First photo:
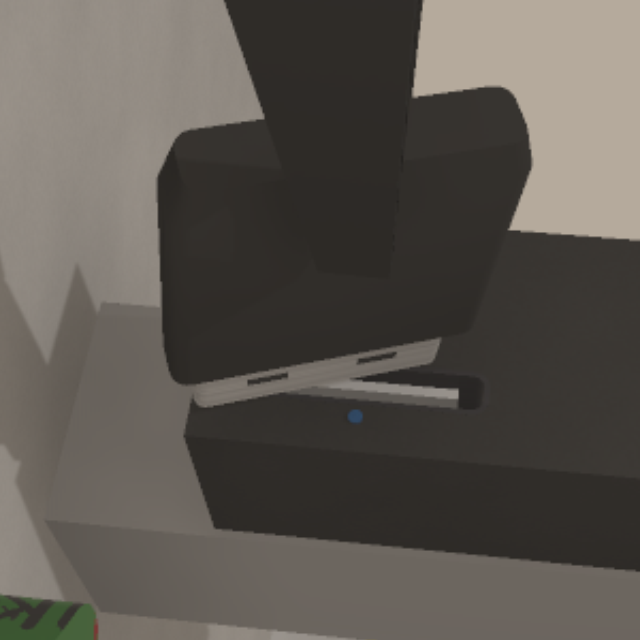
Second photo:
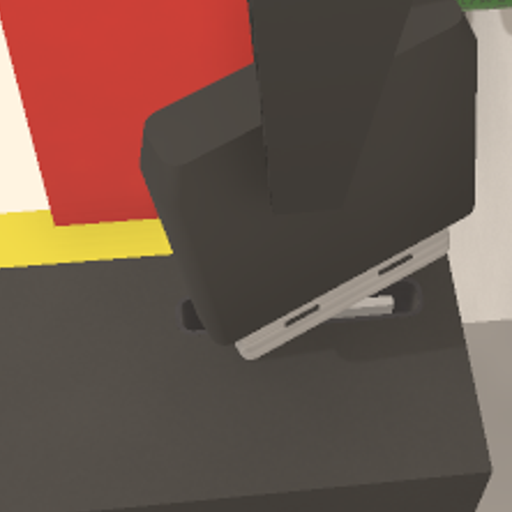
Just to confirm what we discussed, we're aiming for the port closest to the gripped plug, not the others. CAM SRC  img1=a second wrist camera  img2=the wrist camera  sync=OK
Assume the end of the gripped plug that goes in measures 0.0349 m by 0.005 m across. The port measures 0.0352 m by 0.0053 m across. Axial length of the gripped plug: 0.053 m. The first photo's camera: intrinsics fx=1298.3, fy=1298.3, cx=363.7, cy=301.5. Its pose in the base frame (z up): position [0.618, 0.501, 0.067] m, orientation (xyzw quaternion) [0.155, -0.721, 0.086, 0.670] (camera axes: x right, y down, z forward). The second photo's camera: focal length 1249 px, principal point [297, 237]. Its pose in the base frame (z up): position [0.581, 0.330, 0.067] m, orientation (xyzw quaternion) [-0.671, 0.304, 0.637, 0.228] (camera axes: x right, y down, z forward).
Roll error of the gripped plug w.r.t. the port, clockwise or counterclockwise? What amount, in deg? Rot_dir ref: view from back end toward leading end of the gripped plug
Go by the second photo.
counterclockwise, 22°
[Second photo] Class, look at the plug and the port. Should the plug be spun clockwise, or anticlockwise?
clockwise
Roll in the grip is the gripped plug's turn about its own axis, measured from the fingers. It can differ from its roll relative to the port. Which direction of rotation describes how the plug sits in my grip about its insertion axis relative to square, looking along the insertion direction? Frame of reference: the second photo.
Counterclockwise
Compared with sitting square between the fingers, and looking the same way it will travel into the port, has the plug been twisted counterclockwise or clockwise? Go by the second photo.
counterclockwise
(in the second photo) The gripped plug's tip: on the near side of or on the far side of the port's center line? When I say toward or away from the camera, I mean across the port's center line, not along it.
far side
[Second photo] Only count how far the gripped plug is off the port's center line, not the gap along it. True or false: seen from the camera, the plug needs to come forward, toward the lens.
True
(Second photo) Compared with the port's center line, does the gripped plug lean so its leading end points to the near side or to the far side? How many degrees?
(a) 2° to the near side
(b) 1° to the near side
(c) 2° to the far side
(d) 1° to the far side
c
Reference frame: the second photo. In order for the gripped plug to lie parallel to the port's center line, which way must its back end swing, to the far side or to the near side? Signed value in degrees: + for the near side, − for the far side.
-2
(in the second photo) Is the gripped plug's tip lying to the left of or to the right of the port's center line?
right
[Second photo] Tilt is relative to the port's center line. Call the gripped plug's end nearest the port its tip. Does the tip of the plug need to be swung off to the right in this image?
No.
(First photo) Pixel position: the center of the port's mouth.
[360, 383]
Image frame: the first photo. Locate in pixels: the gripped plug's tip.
[315, 370]
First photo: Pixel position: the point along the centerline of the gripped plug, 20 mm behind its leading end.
[327, 296]
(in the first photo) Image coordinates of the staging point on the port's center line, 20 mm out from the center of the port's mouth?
[355, 308]
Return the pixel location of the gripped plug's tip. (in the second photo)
[343, 293]
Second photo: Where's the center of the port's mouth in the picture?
[300, 305]
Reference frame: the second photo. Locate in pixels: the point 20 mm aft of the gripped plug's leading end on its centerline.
[331, 222]
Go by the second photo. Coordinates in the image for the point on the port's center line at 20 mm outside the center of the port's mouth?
[304, 233]
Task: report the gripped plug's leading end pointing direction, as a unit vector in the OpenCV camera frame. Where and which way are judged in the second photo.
[0.11, 0.51, 0.85]
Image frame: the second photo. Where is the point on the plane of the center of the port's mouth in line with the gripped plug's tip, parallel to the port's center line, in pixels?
[342, 302]
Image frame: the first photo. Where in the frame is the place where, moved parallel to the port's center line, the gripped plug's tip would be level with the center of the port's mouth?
[316, 378]
